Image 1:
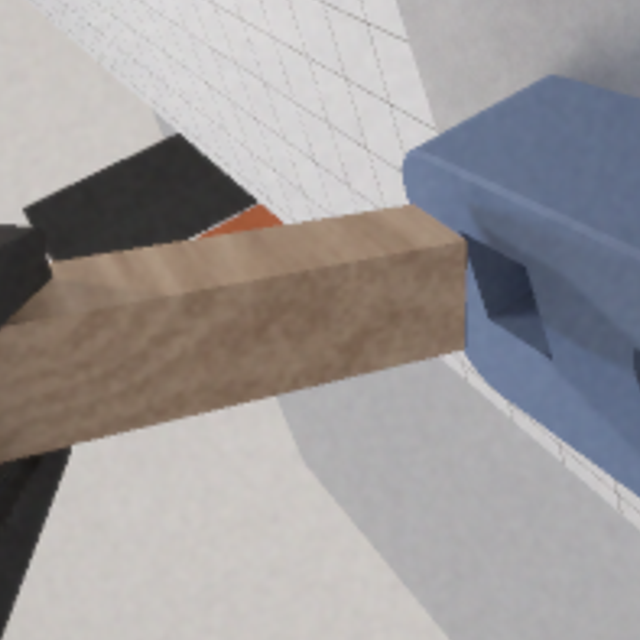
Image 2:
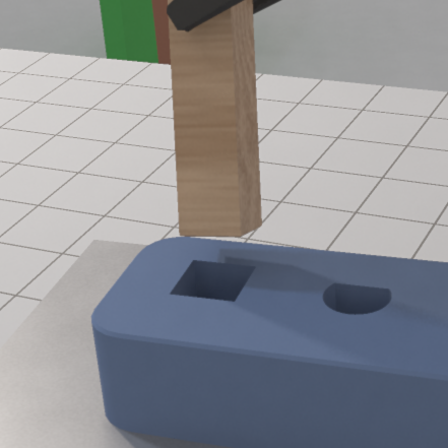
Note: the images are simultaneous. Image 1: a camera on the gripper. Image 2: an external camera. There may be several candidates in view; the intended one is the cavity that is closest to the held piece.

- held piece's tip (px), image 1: (440, 274)
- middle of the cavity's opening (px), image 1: (505, 294)
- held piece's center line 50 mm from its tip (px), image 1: (29, 356)
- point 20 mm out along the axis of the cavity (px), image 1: (385, 372)
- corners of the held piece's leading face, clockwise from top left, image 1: (415, 203), (468, 240), (466, 349), (415, 304)
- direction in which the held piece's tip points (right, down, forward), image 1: [0.88, -0.14, 0.46]
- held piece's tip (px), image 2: (221, 231)
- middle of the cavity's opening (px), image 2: (213, 280)
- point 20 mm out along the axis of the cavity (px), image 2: (205, 202)
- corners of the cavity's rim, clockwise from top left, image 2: (193, 259), (256, 266), (234, 301), (169, 294)
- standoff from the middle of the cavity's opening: 0.008 m
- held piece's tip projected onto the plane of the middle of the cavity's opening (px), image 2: (224, 262)
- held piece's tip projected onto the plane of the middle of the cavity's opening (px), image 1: (489, 244)
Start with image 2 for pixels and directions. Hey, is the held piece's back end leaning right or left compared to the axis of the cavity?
right
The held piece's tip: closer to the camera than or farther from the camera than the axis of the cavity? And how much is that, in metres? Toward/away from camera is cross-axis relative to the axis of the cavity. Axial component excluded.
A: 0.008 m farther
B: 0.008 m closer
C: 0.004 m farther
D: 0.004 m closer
A
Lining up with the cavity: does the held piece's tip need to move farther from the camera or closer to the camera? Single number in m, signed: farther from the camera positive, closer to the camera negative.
-0.008
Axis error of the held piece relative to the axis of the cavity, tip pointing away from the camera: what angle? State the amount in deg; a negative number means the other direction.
-19
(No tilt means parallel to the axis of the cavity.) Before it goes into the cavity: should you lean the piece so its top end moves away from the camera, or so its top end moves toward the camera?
toward
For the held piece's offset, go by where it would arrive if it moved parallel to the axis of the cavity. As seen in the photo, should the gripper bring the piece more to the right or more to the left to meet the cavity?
It should bring it more to the left.
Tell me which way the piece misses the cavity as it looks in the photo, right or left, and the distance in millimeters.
Right, 3 millimeters
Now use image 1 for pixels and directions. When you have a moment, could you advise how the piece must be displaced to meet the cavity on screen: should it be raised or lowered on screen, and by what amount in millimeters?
Lowered, 7 mm
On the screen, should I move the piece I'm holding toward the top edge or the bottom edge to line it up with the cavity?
bottom
